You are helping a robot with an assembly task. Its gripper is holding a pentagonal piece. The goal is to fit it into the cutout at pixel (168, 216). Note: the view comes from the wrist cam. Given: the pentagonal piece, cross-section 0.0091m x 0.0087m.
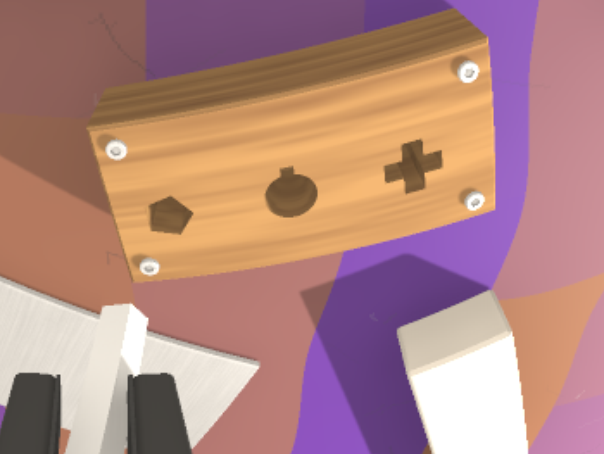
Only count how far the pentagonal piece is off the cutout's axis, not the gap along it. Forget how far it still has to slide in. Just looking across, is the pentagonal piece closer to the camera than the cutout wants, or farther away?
farther away
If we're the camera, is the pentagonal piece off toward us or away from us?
away from us
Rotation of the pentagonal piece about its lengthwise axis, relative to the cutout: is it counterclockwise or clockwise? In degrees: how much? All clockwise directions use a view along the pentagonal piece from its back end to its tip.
14° clockwise
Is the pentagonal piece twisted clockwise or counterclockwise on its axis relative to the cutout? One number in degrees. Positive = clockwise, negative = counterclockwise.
14
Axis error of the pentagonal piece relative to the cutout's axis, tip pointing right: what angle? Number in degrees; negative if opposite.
-3
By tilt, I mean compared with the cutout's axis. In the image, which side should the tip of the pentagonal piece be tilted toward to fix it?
Right
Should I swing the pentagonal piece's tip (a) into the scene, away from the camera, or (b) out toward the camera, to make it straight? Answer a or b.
a
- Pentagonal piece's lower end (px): (123, 316)
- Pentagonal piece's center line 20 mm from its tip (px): (105, 399)
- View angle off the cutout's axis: 35°
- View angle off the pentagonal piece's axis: 52°
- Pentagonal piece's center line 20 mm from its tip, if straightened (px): (101, 390)
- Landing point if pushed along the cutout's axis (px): (141, 246)
